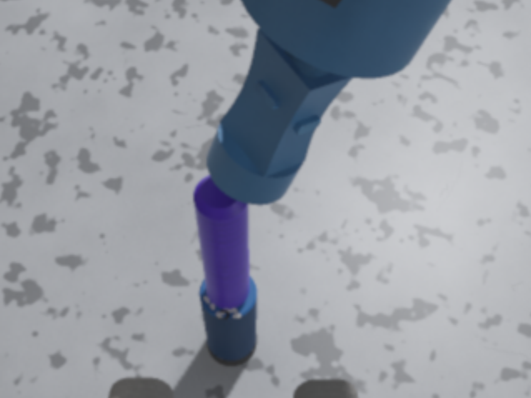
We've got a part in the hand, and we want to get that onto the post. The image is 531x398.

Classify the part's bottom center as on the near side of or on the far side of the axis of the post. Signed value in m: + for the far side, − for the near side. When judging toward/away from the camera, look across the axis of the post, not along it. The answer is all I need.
0.0023

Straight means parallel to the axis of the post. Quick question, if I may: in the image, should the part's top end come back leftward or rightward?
It should come back 20° leftward.

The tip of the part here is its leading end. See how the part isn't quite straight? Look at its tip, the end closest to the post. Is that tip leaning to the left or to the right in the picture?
Left

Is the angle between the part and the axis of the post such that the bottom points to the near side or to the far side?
Near side
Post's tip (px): (220,191)
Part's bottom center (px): (248,170)
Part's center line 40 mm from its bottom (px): (318,28)
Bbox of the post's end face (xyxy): [200, 174, 240, 208]
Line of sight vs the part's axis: 46 degrees
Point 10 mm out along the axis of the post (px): (218,166)
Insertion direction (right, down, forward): [0.03, 0.38, 0.92]
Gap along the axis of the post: 0.0046 m
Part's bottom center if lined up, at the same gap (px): (219,180)
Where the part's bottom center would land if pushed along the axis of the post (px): (248,181)
